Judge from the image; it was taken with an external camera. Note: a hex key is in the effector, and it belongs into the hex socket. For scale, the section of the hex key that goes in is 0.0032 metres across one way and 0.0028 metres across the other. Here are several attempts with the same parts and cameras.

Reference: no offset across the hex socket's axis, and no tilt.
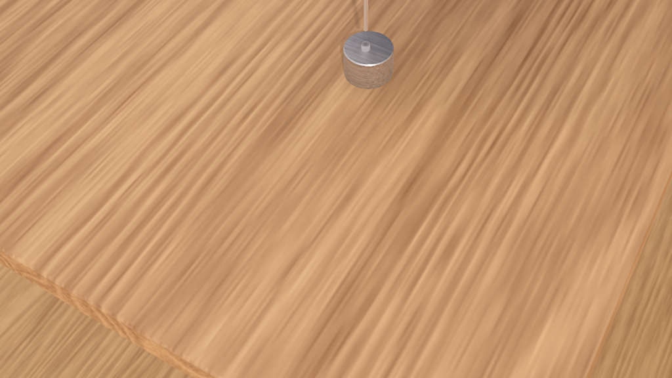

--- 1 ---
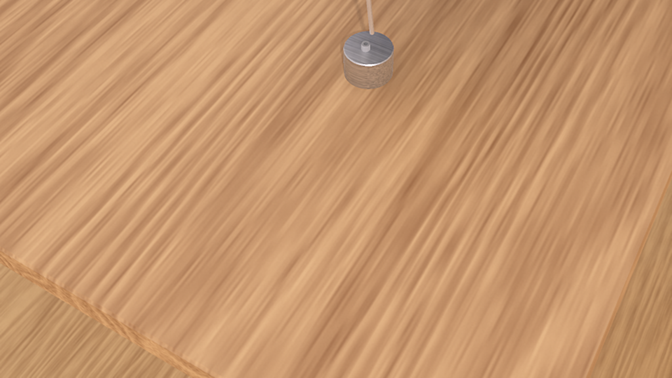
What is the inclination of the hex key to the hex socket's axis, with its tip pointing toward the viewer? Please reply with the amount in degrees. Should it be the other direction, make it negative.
0
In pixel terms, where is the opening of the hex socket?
(365, 43)

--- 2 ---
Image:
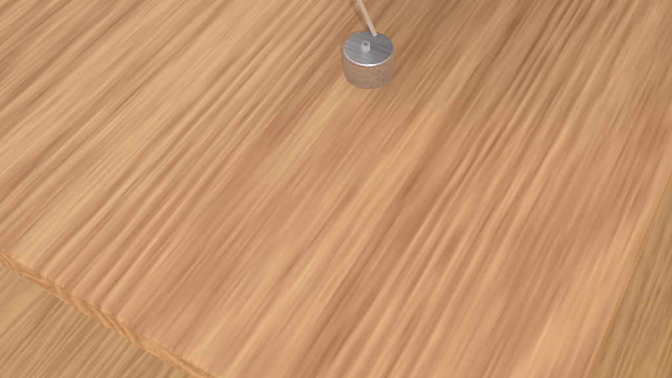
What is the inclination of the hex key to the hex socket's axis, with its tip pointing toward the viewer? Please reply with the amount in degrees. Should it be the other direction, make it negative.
16
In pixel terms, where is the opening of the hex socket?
(365, 43)
